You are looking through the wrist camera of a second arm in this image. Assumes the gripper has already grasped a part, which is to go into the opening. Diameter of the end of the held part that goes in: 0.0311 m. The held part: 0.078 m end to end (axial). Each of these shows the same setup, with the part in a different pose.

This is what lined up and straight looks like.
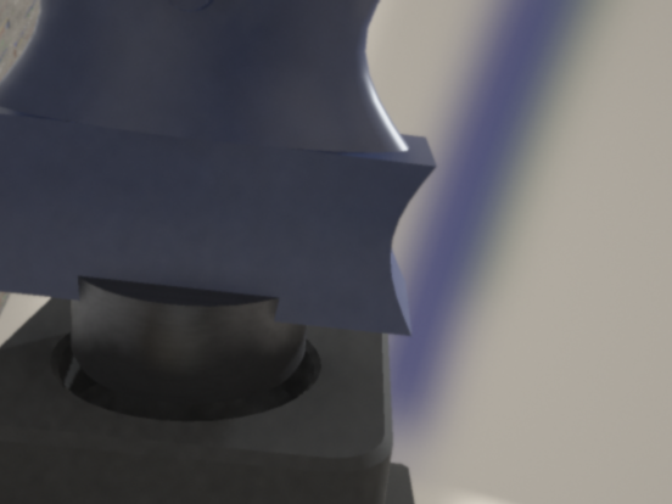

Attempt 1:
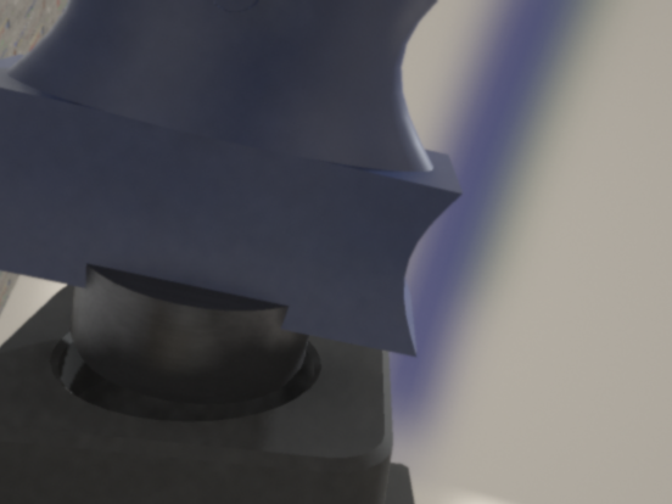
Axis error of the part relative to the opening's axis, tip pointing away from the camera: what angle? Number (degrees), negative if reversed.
3.1

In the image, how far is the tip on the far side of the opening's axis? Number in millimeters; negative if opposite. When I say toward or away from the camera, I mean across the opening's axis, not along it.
-1

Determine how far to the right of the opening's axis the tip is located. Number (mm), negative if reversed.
0

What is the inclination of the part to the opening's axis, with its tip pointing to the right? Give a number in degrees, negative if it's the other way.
-5.7

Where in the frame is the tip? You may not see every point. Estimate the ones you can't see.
[190, 345]

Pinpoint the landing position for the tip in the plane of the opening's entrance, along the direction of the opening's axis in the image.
[190, 357]

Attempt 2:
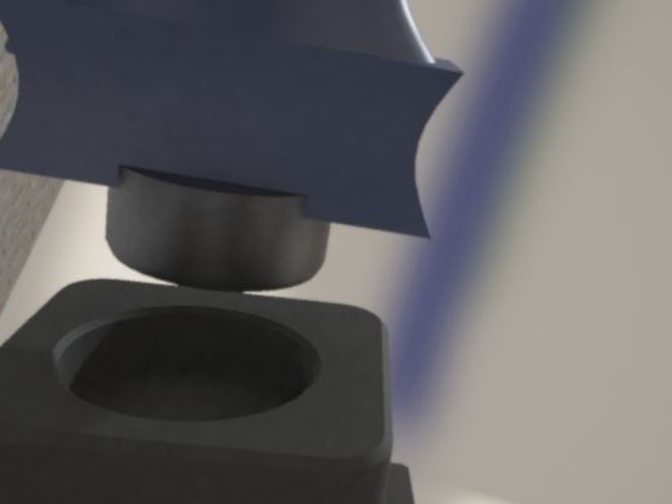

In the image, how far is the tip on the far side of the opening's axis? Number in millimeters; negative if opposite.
9

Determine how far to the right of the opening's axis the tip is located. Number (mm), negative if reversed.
3

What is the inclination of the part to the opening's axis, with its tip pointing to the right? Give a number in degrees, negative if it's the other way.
-2.7

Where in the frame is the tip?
[217, 253]

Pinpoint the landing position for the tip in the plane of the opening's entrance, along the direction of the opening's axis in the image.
[213, 328]

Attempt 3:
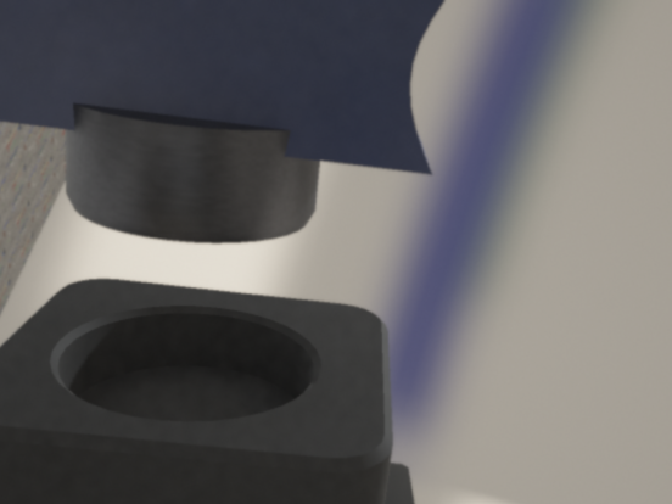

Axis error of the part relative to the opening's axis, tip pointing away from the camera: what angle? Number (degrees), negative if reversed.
0.0

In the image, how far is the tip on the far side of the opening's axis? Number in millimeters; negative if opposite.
0

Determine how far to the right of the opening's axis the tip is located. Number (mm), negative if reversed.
0

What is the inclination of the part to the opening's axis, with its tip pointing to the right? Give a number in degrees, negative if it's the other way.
-0.2

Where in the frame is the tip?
[194, 208]

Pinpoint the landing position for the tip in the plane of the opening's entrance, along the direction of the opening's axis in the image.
[188, 354]

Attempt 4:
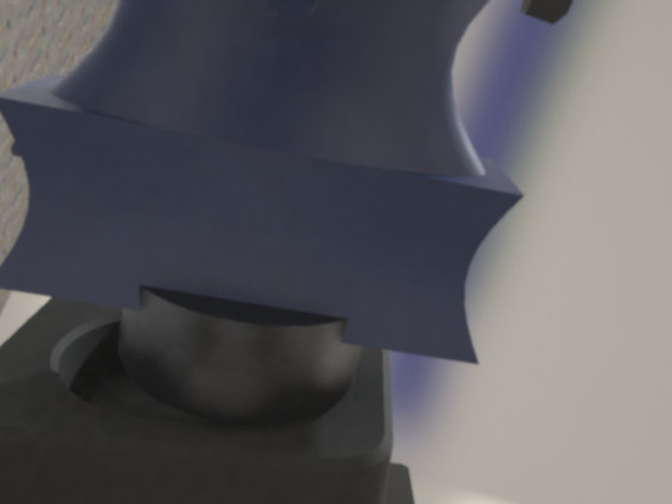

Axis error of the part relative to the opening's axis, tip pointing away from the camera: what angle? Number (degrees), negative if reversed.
0.9

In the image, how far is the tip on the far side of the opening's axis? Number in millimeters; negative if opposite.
-6

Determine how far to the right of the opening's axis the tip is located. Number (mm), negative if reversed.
6

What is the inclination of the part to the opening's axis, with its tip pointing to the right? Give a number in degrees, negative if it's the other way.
-4.2

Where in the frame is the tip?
[239, 365]

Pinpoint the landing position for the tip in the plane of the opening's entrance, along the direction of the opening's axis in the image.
[238, 375]

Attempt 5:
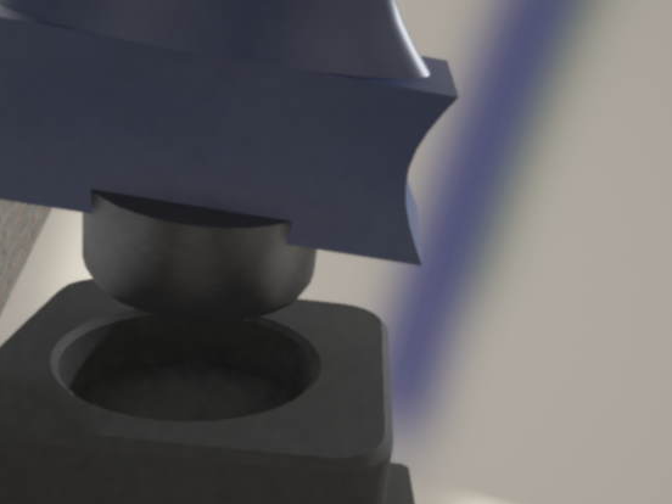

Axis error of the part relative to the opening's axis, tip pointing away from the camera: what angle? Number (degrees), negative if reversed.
7.5

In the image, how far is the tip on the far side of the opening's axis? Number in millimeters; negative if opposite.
5

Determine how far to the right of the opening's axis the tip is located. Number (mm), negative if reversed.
1

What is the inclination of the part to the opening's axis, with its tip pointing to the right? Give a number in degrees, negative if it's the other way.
-1.3

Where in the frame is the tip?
[201, 267]

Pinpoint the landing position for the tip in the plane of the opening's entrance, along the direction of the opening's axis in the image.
[198, 341]
